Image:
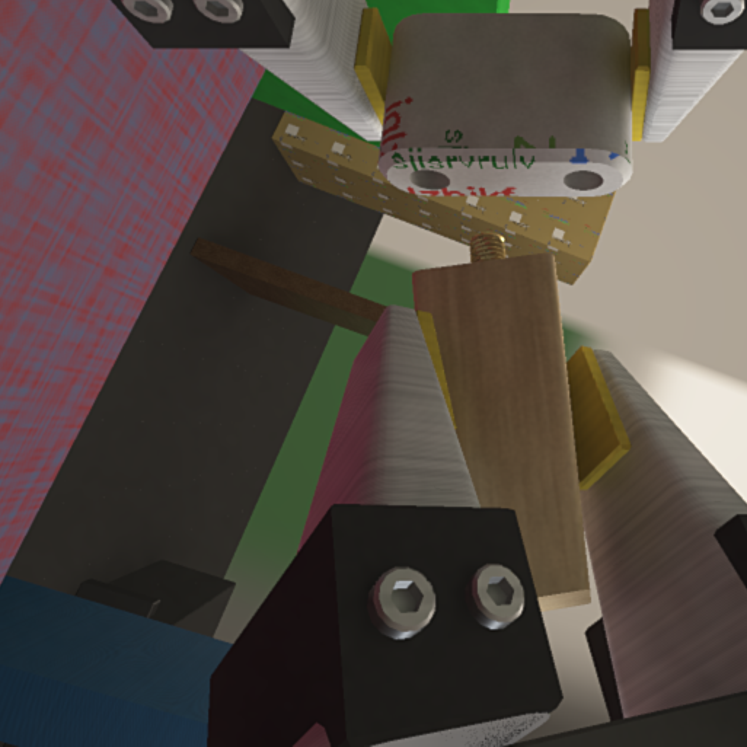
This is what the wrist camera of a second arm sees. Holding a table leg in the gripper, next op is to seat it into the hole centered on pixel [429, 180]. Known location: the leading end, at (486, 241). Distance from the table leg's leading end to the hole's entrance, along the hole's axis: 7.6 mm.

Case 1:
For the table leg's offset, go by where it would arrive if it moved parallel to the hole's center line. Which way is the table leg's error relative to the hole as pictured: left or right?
Right
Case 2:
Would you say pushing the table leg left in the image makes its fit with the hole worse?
No
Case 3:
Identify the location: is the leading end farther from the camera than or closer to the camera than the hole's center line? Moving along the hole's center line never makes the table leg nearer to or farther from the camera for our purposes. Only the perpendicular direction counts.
farther
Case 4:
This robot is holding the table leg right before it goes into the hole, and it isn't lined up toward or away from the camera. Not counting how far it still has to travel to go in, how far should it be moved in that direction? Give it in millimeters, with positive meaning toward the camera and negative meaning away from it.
+5.1 mm
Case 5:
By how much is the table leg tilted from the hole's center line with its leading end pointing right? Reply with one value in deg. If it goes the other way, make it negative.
-7
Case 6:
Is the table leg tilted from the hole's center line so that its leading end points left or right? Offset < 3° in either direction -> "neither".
left
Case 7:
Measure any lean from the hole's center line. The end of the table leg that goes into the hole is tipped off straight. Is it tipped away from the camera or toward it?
away
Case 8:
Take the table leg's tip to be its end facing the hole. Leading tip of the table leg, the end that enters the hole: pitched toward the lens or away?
Away
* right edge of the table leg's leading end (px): (503, 241)
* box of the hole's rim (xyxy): [409, 169, 450, 189]
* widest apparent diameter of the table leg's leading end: 35 px
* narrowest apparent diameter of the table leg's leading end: 20 px
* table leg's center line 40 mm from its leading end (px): (509, 476)
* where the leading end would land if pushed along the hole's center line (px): (489, 201)
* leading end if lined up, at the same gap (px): (425, 222)
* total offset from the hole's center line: 11.2 mm
